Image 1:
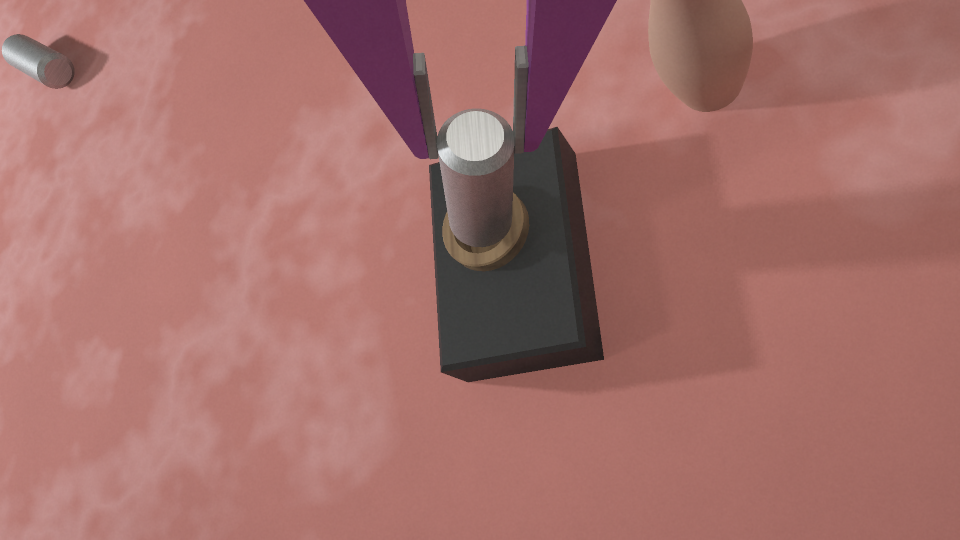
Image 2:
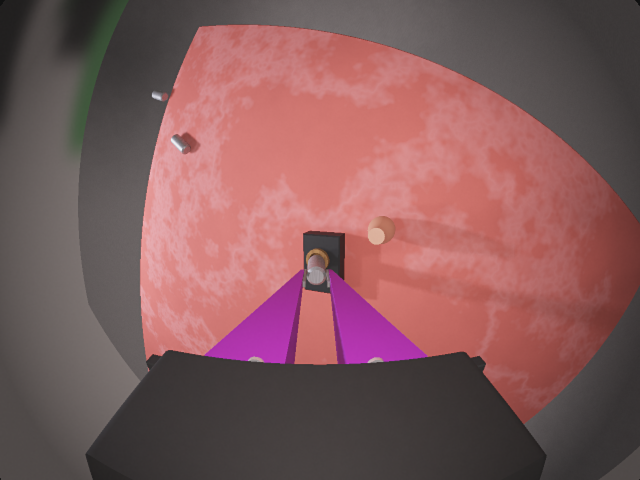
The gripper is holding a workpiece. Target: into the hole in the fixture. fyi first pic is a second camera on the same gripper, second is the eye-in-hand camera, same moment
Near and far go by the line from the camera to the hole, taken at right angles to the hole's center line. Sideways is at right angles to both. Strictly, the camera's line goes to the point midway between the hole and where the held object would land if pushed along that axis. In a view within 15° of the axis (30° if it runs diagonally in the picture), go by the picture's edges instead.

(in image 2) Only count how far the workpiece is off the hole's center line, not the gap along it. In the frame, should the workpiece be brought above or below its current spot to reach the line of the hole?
Above
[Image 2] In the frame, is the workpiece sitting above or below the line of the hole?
Below
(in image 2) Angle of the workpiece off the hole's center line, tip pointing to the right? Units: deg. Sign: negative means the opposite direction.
-23
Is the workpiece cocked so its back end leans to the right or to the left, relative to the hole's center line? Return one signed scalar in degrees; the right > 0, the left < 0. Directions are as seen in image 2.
23
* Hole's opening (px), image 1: (481, 223)
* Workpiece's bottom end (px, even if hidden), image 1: (480, 221)
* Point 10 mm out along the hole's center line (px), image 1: (463, 208)
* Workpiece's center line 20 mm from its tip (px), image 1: (478, 181)
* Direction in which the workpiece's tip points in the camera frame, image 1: [0.04, 0.36, 0.93]
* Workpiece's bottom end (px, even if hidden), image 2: (316, 262)
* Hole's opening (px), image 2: (316, 261)
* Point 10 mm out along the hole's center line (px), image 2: (312, 264)
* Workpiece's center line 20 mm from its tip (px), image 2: (316, 269)
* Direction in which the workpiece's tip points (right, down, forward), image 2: [-0.01, -0.21, 0.98]
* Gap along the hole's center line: 2.3 mm
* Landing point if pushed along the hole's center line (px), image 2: (317, 261)
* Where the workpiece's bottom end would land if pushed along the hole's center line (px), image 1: (484, 225)
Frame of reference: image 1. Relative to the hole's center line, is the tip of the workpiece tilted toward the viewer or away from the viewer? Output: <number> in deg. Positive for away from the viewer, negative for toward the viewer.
14
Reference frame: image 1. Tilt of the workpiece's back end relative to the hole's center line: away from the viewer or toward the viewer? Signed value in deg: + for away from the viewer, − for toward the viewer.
-14
